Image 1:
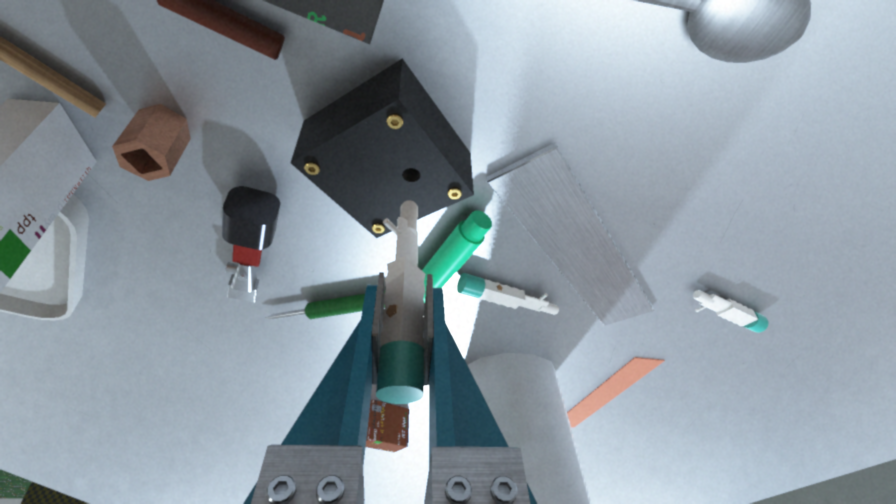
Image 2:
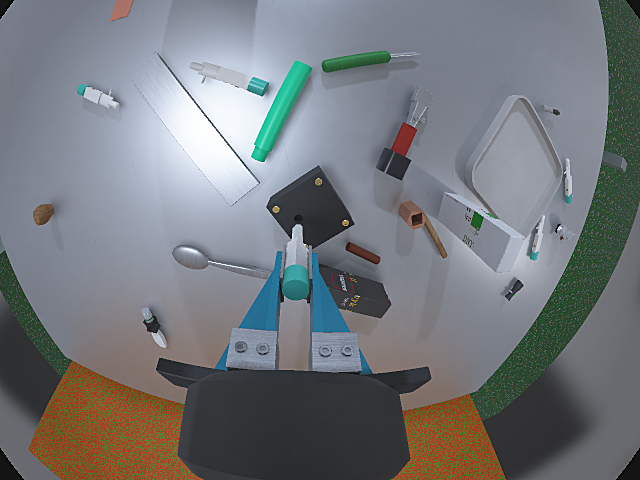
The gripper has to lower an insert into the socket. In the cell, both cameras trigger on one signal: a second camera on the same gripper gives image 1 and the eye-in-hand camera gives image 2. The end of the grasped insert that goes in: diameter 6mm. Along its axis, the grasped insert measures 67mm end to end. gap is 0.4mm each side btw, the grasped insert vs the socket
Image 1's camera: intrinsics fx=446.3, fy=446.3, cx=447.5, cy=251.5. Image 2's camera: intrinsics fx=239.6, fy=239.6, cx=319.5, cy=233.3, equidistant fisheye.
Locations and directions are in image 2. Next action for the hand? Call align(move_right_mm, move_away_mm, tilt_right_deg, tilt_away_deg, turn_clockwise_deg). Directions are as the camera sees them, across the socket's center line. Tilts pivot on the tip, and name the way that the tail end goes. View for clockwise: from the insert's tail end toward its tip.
align(-0.1, 0.0, 0, 0, 0)
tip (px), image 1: (409,205)
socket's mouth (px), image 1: (411,175)
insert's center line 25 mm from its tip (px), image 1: (406,262)
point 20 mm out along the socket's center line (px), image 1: (409,214)
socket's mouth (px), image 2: (298,218)
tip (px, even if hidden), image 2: (298,227)
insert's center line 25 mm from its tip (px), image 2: (297,245)
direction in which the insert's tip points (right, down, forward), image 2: [-0.06, -0.44, 0.90]
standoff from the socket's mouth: 16 mm
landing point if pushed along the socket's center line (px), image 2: (298,218)
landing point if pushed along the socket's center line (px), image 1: (411,175)
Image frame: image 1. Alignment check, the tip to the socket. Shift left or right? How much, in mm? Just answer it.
0 mm
